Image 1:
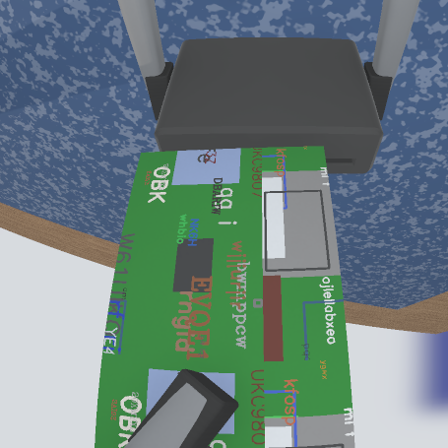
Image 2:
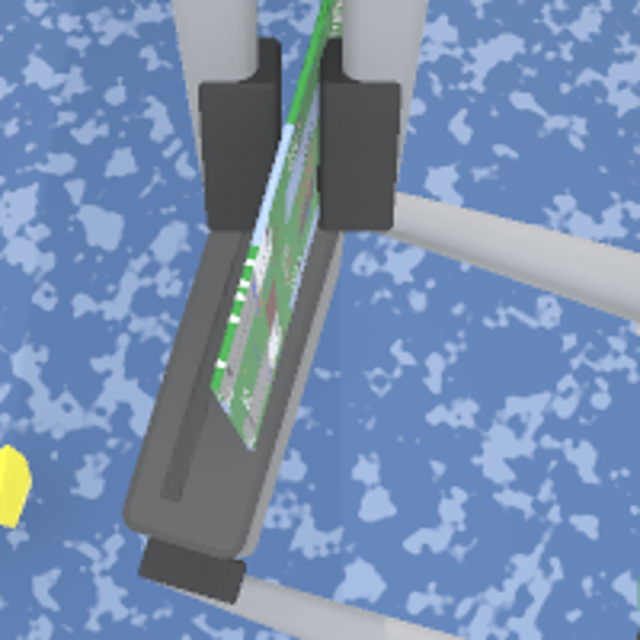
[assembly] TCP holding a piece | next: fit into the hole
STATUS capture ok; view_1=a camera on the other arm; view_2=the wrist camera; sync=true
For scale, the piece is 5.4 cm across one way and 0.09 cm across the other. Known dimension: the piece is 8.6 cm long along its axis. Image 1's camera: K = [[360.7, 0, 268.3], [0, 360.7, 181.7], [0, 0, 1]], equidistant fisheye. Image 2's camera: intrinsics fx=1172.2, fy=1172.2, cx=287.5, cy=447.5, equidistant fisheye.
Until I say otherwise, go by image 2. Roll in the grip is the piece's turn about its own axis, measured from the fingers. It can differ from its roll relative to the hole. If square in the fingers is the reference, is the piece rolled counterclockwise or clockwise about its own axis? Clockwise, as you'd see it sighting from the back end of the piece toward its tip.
clockwise
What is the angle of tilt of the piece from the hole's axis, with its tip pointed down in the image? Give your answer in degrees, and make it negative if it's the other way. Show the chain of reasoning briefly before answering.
Tip at [293, 297]
50 mm back along its center line: [291, 222]
If it were straight, that would be at [290, 215]
The difference has a component of 6.7 px down in the image
At about 7.38 px/mm, that's 6.7 / 7.38 = 0.9 mm
Its back end leans asin(0.9 / 50) = 1° that way, so its tip points up in the image
=> -1
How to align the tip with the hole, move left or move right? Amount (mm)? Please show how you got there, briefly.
Tip at [293, 297], hole at [217, 343]
Gap along the axis ≈ 3.7 mm
Pushed straight in, it lands at [293, 302]
Its miss has a component of 75.6 px right
Scale that way ≈ 5.75 px/mm
Offset = 75.6 / 5.75 = 13.1 mm
=> 13.1 mm left
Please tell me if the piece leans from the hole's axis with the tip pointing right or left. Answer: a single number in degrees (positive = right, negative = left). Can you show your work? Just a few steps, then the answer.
Tip at [293, 297]
50 mm back along its center line: [291, 222]
If it were straight, that would be at [290, 215]
The difference has a component of 0.9 px right
At about 7.73 px/mm, that's 0.9 / 7.73 = 0.1 mm
Its back end leans asin(0.1 / 50) = 0° that way
=> 0
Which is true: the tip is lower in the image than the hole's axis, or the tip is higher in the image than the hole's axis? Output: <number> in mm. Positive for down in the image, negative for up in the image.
-7.2
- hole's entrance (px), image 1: [267, 162]
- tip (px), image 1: [229, 149]
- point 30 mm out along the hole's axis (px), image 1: [266, 248]
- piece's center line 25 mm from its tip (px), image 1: [225, 225]
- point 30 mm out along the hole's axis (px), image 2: [203, 307]
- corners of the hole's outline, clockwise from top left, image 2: [257, 194], [270, 198], [177, 498], [163, 494]
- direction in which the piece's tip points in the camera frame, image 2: [0.01, 0.07, 1.00]
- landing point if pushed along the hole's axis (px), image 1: [230, 139]
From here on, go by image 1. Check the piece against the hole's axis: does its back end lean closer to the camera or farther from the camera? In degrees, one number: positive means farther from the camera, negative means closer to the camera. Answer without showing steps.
0
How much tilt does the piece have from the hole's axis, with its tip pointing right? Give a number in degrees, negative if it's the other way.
-1
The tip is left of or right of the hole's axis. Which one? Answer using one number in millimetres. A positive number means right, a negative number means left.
-11.4
